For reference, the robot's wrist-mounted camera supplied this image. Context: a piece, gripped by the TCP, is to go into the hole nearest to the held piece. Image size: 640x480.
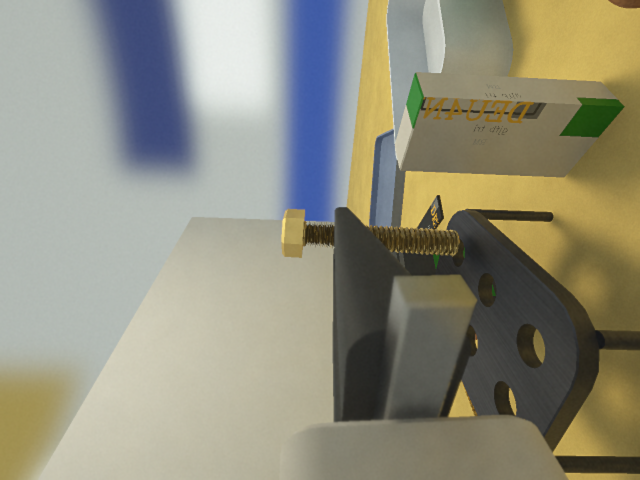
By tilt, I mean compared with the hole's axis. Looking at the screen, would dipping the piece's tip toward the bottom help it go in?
No

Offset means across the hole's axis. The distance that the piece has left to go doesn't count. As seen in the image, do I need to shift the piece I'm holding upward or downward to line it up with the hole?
downward

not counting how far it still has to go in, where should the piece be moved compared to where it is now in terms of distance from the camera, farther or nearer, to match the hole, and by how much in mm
farther, 7 mm

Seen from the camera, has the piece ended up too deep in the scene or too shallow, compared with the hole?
Too shallow
